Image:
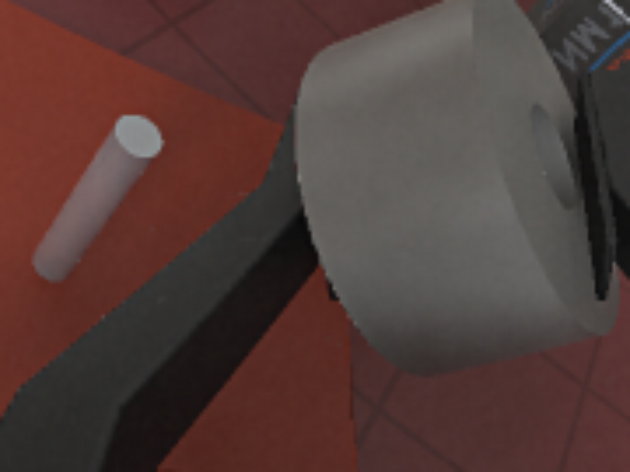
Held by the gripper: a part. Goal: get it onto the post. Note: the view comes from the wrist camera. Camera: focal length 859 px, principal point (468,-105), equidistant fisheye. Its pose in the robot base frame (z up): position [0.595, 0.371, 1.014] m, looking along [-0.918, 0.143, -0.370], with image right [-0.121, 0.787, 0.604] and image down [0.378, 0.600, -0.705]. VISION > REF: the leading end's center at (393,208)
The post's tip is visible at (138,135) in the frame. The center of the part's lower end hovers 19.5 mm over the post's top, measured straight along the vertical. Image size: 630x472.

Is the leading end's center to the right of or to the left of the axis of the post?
Right
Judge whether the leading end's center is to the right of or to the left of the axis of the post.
Right
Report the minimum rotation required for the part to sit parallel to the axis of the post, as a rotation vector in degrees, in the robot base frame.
[26, 3, 0]
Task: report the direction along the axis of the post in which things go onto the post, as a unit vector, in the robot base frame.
[0.00, 0.00, -1.00]
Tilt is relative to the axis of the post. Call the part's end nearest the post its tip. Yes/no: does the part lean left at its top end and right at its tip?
no
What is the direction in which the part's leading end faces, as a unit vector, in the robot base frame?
[0.06, -0.45, -0.89]
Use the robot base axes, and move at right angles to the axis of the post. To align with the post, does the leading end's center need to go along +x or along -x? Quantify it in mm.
4.5 mm -x
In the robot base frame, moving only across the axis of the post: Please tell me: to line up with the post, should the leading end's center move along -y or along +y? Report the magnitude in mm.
29.2 mm -y
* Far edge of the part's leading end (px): (426,129)
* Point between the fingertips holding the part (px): (468,102)
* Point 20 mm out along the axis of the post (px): (203,43)
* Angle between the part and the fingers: 89°
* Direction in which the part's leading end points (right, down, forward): [-0.90, 0.38, 0.22]
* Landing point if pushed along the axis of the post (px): (311,281)
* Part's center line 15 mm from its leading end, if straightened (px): (470,137)
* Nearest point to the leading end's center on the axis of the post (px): (201,46)
